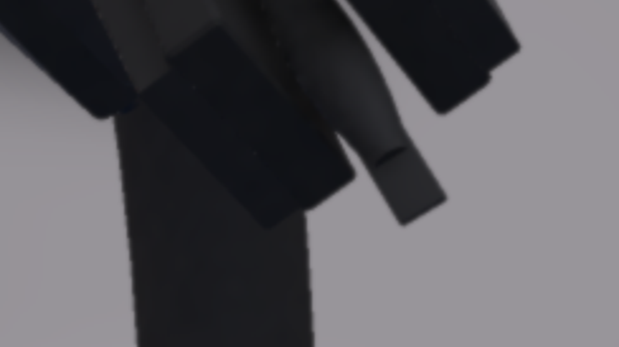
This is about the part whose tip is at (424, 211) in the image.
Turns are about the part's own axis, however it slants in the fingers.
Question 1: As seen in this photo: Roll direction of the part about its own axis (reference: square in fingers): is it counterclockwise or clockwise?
clockwise

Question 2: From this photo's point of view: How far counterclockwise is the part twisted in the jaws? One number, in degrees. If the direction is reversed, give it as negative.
-8

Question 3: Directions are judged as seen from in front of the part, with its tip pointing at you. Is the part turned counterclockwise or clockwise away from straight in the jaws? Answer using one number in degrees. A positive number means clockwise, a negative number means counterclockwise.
+8
